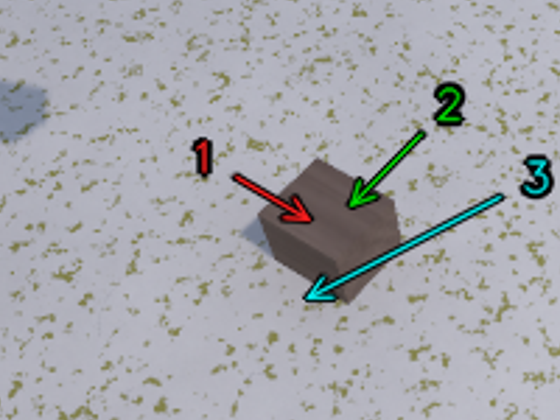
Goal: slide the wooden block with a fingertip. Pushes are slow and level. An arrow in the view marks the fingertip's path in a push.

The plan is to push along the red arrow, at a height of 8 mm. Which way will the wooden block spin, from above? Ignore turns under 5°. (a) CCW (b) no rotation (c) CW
b
